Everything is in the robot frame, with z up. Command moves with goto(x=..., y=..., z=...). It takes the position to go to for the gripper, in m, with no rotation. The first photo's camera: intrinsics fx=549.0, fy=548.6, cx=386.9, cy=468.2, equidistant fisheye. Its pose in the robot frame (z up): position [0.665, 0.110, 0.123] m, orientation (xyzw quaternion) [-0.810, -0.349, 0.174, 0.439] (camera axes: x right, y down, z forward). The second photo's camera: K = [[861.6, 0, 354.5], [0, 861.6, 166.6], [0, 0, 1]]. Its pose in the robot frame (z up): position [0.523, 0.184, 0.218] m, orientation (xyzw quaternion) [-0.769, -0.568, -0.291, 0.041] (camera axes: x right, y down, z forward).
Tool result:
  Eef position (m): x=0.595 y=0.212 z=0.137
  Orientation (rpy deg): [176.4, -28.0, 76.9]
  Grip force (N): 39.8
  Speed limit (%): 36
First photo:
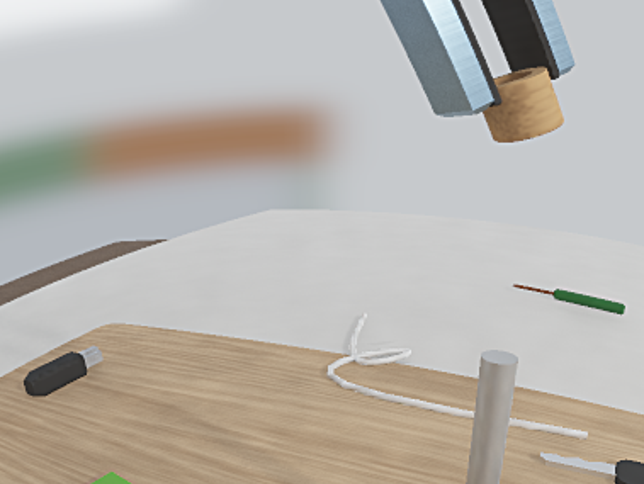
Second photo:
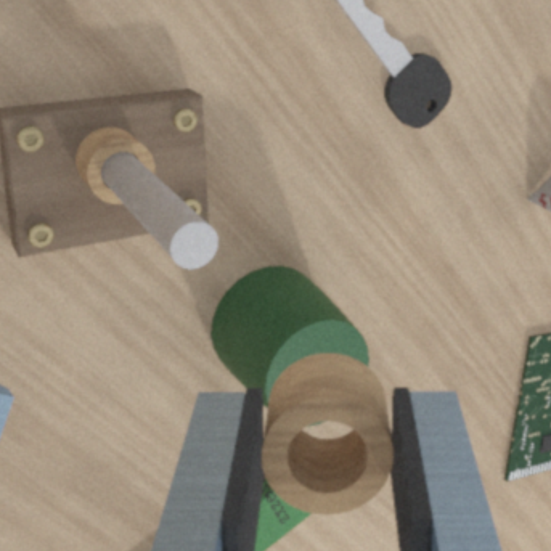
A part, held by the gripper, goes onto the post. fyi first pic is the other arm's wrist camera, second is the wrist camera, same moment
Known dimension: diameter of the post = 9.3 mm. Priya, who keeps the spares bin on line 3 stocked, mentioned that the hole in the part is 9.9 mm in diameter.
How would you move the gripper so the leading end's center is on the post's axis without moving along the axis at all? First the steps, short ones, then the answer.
Now at x=0.595 y=0.212 z=0.137
Move by x=-0.003 y=0.001 z=0.000
x: 0.595 - 0.003 = 0.592
y: 0.212 + 0.001 = 0.213
z: 0.137 + 0.000 = 0.137
=> goto(x=0.592, y=0.213, z=0.137)

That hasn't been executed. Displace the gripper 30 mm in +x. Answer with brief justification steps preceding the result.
Now at x=0.595 y=0.212 z=0.137
Move by x=0.030 y=0.000 z=0.000
x: 0.595 + 0.030 = 0.625
y: 0.212 + 0.000 = 0.212
z: 0.137 + 0.000 = 0.137
=> goto(x=0.625, y=0.212, z=0.137)
